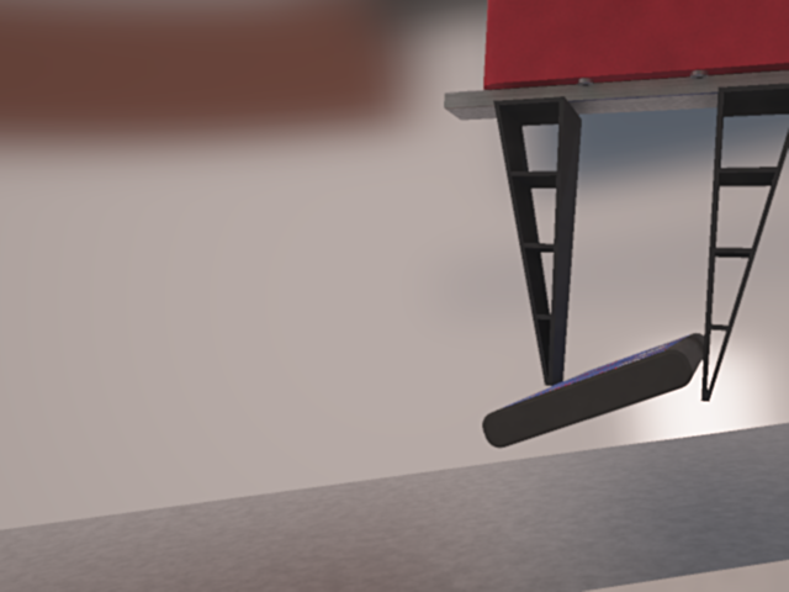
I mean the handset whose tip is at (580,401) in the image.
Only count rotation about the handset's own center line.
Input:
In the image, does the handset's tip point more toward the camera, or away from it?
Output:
toward
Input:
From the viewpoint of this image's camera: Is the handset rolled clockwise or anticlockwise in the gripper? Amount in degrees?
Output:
anticlockwise, 25 degrees
